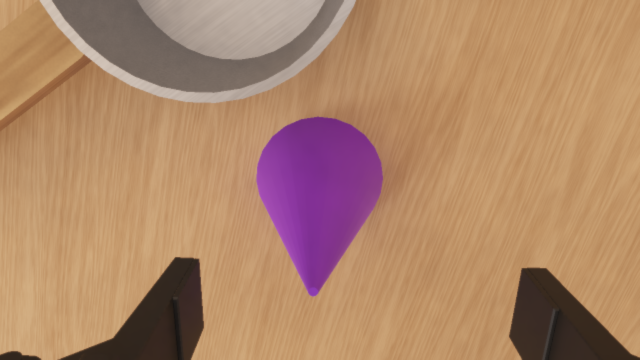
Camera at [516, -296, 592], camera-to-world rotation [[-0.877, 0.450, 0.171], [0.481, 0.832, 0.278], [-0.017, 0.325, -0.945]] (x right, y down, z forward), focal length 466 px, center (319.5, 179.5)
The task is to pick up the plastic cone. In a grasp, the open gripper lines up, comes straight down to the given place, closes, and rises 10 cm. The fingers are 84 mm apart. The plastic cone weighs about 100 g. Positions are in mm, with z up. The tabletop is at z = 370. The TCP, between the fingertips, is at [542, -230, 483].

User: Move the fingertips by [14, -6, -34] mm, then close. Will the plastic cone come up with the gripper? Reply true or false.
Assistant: true

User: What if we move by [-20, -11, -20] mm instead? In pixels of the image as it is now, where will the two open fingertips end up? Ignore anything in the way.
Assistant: [254, 198] and [539, 206]

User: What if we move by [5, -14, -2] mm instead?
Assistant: [158, 258] and [474, 267]

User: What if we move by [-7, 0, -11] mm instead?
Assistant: [233, 261] and [524, 270]

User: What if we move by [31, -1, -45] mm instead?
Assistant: [161, 258] and [387, 265]
